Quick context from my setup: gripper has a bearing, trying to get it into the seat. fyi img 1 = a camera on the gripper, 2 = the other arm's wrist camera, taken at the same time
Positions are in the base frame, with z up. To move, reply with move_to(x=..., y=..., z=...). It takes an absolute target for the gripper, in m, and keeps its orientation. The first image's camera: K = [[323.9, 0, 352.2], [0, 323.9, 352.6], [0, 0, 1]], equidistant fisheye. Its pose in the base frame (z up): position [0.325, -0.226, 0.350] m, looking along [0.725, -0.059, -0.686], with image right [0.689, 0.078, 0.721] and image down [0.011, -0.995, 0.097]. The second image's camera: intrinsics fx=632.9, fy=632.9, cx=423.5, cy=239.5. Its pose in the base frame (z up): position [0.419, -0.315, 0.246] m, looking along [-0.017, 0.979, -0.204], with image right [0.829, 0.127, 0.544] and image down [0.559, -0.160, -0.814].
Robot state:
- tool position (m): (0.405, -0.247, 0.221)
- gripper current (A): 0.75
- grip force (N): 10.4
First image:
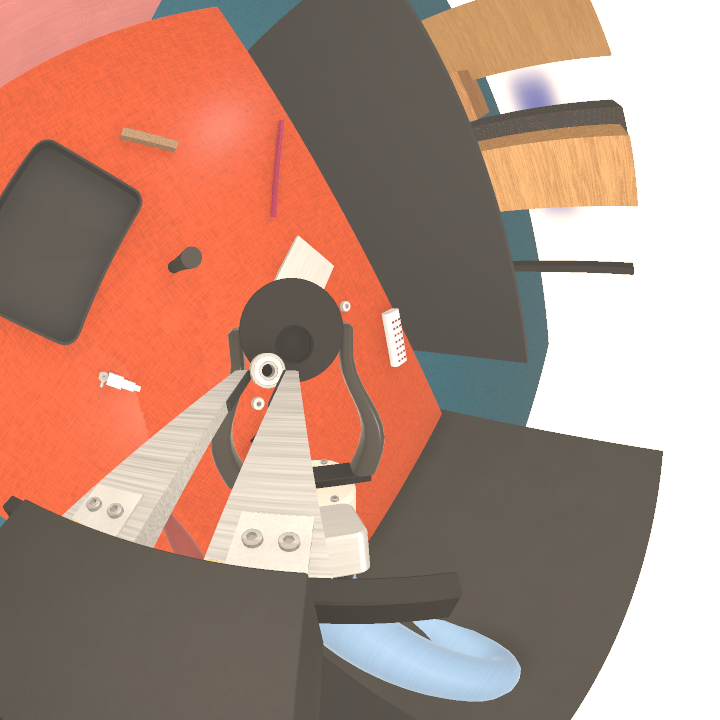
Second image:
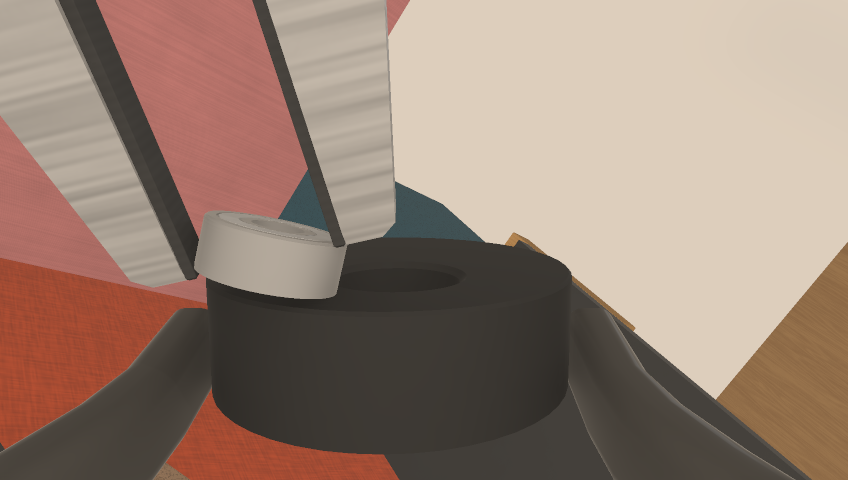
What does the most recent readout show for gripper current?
0.75 A
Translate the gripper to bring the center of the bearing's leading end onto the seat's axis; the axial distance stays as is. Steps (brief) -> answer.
Now at (0.405, -0.247, 0.221)
Move by (0.011, 0.013, 0.007)
x: 0.405 + 0.011 = 0.416
y: -0.247 + 0.013 = -0.234
z: 0.221 + 0.007 = 0.228
So: move_to(x=0.416, y=-0.234, z=0.228)
